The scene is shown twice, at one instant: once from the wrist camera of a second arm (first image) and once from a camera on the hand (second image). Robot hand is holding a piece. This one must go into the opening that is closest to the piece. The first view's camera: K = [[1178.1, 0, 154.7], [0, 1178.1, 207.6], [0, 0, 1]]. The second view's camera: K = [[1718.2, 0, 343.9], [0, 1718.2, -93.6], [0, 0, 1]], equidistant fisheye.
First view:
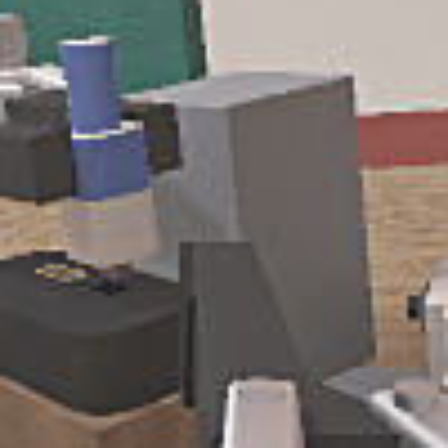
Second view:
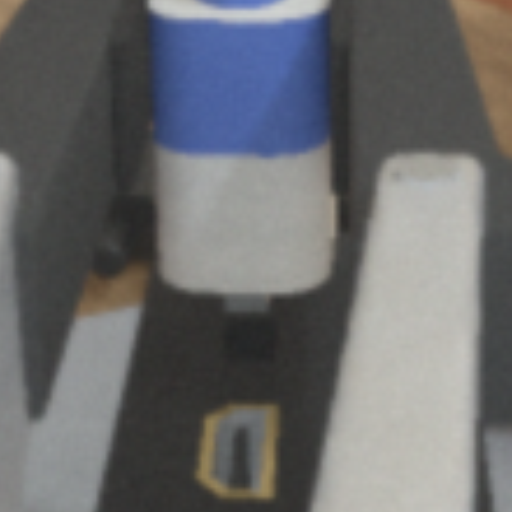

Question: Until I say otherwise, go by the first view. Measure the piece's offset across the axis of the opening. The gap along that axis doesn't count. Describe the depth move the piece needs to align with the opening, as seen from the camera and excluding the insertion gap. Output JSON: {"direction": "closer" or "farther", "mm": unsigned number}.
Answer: {"direction": "farther", "mm": 2}
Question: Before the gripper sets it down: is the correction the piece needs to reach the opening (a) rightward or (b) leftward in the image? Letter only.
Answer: b
